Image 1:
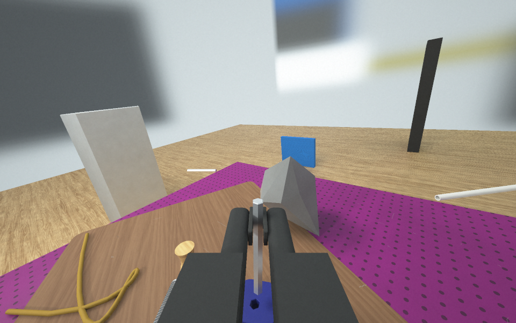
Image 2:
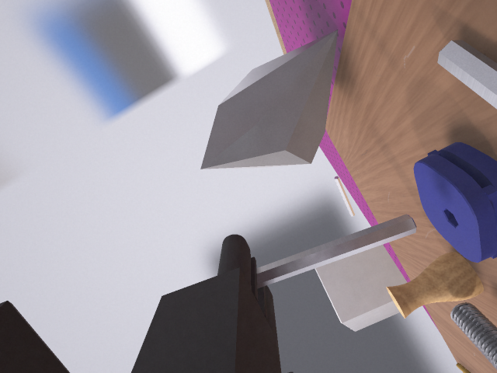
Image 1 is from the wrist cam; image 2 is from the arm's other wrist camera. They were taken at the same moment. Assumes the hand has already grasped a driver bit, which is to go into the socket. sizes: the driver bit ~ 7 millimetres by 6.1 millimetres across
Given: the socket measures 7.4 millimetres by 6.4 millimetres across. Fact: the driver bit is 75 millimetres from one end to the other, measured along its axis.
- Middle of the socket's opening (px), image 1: (254, 303)
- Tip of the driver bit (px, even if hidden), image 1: (257, 290)
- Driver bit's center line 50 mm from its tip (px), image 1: (257, 235)
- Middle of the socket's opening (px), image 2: (450, 217)
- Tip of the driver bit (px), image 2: (412, 222)
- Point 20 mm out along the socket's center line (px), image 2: (395, 243)
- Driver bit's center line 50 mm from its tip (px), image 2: (278, 270)
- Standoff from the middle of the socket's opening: 11.6 mm
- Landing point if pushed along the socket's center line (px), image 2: (444, 207)
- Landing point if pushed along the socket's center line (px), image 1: (259, 301)
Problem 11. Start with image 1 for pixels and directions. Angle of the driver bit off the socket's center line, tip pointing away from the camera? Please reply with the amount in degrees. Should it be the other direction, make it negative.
0
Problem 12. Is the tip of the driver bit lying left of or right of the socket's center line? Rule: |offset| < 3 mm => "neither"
Right
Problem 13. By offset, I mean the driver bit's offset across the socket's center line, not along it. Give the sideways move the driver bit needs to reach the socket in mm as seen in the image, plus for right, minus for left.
-3.8 mm
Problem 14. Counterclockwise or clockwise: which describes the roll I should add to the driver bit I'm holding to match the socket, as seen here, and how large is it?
Clockwise, 15°.
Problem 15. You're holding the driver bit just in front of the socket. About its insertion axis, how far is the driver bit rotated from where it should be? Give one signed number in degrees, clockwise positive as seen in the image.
-15°
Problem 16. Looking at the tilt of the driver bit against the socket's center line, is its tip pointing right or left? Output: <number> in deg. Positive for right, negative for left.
-6
